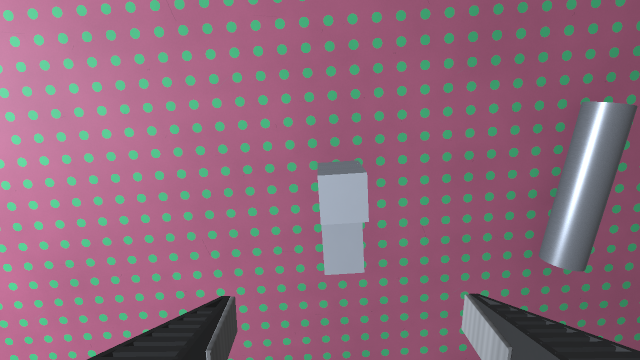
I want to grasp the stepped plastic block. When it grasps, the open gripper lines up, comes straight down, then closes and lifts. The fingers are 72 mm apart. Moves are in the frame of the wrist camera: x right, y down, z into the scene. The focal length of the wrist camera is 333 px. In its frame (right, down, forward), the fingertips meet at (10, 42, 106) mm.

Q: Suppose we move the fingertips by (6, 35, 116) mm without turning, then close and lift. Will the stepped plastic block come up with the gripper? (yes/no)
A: no

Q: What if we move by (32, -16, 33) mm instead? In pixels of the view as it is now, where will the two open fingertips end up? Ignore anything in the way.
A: (332, 242) and (503, 241)

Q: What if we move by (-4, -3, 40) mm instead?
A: (250, 271) and (414, 269)

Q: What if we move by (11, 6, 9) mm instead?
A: (273, 320) and (482, 318)

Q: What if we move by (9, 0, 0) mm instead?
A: (265, 313) and (491, 311)

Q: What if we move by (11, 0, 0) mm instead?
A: (272, 313) and (498, 311)

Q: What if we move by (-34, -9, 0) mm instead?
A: (130, 284) and (357, 282)

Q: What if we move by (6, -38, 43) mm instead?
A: (273, 189) and (434, 188)
